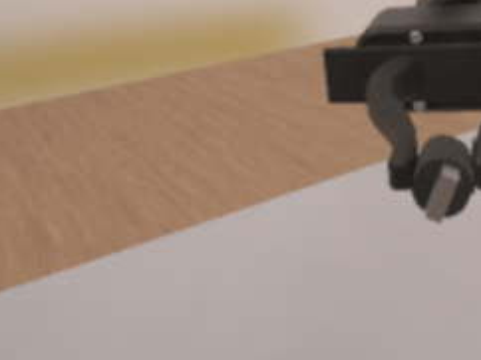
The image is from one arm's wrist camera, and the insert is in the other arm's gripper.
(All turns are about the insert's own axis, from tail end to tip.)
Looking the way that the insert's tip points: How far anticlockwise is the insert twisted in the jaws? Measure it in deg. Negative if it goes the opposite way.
23
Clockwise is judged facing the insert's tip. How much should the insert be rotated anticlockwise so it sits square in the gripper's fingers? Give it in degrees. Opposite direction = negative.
23
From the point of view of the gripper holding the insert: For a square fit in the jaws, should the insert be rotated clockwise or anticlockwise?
clockwise
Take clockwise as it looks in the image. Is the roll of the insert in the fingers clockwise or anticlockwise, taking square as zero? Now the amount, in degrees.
clockwise, 23 degrees
